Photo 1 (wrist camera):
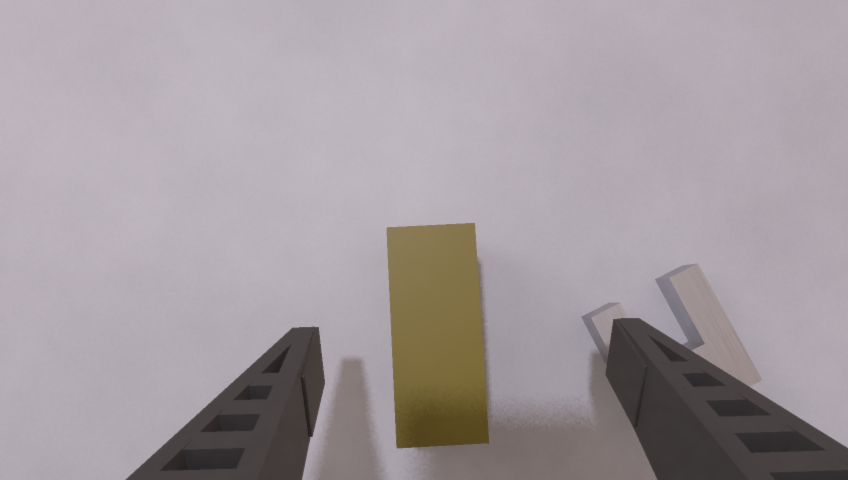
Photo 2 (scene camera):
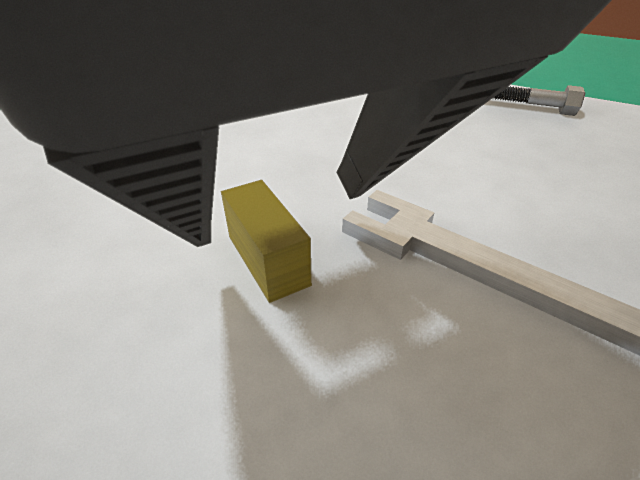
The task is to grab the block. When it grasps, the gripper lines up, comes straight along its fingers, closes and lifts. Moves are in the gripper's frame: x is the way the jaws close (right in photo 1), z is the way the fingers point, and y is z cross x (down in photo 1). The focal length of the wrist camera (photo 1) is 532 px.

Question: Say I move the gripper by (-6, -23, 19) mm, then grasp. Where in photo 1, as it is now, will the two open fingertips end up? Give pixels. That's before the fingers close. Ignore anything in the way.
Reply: (301, 225) and (568, 218)

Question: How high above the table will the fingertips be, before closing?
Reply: 28 mm

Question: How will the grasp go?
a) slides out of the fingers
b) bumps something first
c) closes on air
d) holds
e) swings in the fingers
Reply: d

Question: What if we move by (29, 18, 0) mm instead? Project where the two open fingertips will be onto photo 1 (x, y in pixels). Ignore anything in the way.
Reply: (453, 417) and (721, 409)
